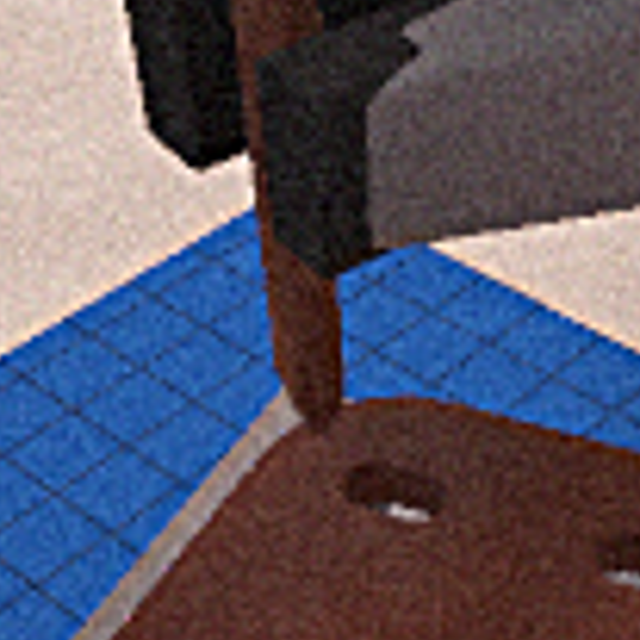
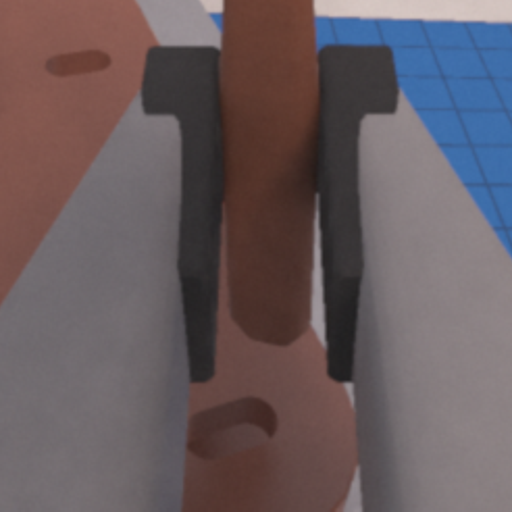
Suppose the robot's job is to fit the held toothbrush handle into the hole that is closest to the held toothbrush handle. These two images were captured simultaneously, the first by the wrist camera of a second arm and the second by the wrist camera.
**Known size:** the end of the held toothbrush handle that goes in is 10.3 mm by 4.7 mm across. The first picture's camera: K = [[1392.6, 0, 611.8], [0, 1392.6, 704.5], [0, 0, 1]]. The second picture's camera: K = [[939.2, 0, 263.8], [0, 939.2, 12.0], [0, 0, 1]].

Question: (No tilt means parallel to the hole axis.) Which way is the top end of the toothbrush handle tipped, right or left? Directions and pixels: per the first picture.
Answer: It's tipped right.
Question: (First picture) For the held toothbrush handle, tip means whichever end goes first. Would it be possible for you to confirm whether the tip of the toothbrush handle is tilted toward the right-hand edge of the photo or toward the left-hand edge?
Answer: It is tilted toward the left-hand edge.
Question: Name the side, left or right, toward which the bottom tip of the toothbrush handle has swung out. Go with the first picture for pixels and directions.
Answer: left
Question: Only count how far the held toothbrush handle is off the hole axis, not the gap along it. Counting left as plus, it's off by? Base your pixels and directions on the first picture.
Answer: 6.5 mm
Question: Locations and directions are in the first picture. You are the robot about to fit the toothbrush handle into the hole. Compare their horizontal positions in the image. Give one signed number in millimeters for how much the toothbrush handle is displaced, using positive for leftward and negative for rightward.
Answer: +6.5 mm
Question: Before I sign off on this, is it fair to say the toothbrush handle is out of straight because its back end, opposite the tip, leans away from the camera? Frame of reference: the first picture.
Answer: No
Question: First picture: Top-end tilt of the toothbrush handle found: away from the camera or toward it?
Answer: The top end is tilted 4.1° toward the camera.
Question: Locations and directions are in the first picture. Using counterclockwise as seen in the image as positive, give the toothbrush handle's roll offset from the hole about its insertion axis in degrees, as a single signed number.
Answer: -37.8
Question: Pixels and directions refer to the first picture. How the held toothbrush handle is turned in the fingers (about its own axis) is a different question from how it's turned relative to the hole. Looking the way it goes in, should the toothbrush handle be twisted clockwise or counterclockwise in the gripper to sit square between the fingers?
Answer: It should be twisted counterclockwise in the gripper.
